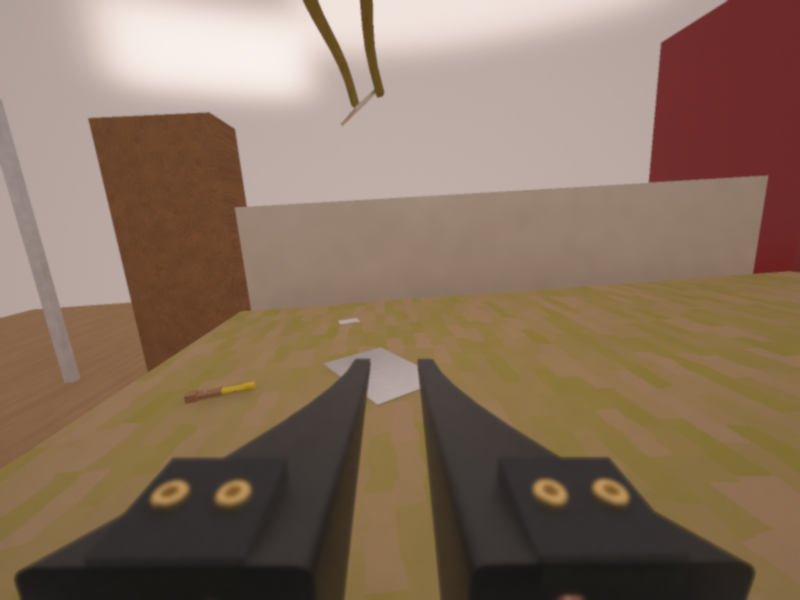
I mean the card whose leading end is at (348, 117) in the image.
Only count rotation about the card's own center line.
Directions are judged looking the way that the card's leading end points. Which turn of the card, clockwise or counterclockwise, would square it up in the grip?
Counterclockwise

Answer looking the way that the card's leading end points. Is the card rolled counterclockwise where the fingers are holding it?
No
